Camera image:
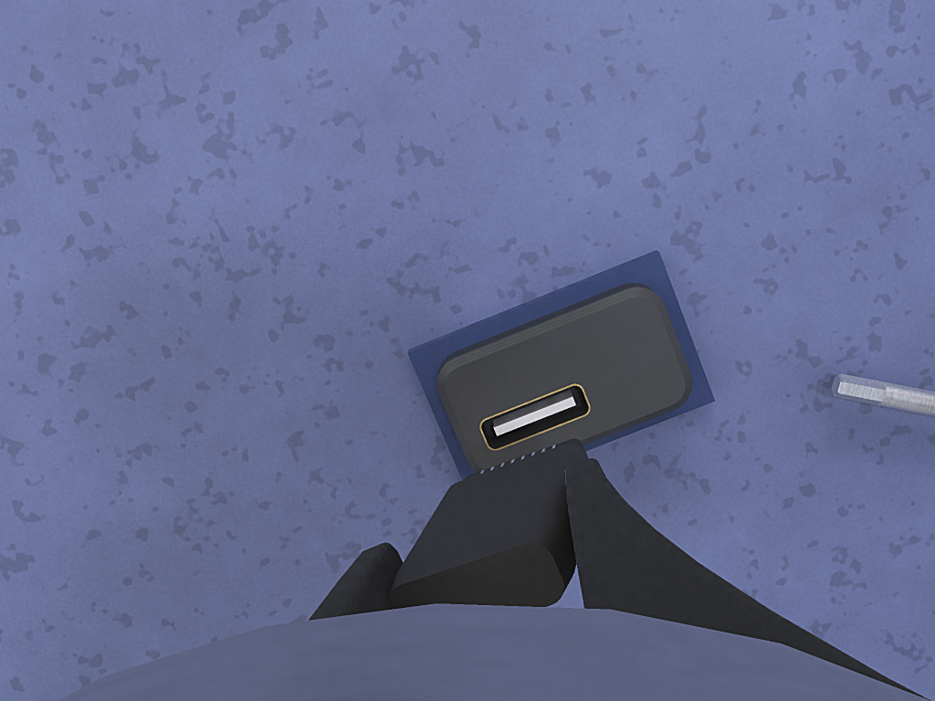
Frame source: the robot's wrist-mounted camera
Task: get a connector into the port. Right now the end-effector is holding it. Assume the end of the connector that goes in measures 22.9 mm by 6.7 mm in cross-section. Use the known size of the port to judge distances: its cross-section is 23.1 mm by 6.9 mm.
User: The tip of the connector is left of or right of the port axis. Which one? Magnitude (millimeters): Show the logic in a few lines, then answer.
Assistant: Leading end at (526, 473), port at (534, 417)
Gap along the axis ≈ 42.0 mm
Pushed straight in, it lands at (517, 412)
Its miss has a component of 16.6 px left
Scale that way ≈ 4.66 px/mm
Offset = 16.6 / 4.66 = 3.6 mm
=> left, 3.6 mm

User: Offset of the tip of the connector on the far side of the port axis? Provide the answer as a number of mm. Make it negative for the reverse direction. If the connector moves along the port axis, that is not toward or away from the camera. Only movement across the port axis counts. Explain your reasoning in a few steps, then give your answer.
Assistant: Leading end at (526, 473), port at (534, 417)
Gap along the axis ≈ 42.0 mm
Pushed straight in, it lands at (517, 412)
Its miss has a component of 7.8 px toward the camera
Scale that way ≈ 4.5 px/mm
Offset = 7.8 / 4.5 = 1.7 mm
=> -1.7

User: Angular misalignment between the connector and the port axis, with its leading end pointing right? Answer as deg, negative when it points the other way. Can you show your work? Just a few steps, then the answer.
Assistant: Leading end at (526, 473)
30 mm back along its center line: (497, 542)
If it were straight, that would be at (535, 537)
The difference has a component of 39.2 px left
At about 6.72 px/mm, that's 39.2 / 6.72 = 5.8 mm
Its back end leans asin(5.8 / 30) = 11° that way, so its leading end points right
=> 11
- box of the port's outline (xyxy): [481, 386, 588, 448]
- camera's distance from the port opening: 23.0 cm
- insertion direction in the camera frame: [0.01, -0.20, 0.98]
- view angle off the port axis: 15°
